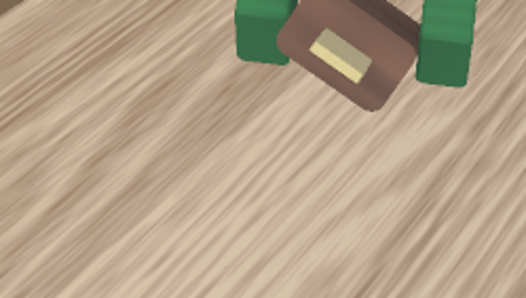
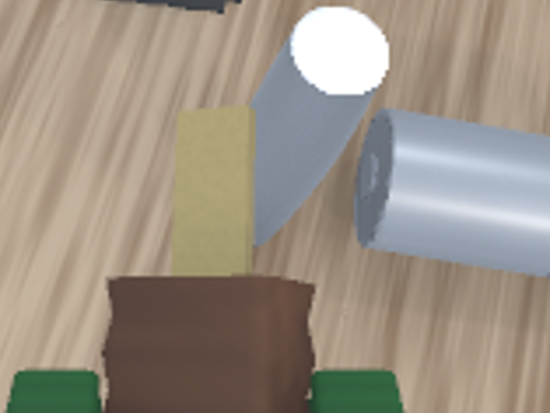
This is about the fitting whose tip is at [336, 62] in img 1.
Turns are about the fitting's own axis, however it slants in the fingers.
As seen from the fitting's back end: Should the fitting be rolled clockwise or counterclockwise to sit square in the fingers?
clockwise

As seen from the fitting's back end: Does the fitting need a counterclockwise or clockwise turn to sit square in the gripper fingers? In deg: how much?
28 deg clockwise

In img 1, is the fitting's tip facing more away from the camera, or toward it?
toward

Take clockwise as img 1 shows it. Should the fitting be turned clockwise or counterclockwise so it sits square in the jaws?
counterclockwise
